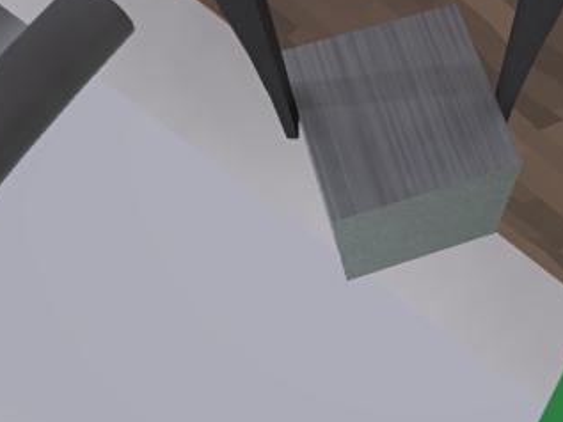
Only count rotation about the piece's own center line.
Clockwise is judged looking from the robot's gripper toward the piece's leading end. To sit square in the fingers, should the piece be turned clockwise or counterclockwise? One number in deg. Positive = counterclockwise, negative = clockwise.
-17

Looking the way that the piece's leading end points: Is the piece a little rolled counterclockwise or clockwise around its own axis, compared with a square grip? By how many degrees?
17 degrees counterclockwise

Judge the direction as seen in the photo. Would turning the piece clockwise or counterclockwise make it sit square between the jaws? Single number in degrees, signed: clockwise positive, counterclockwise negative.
17

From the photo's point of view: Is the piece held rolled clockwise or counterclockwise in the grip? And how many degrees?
17 degrees counterclockwise
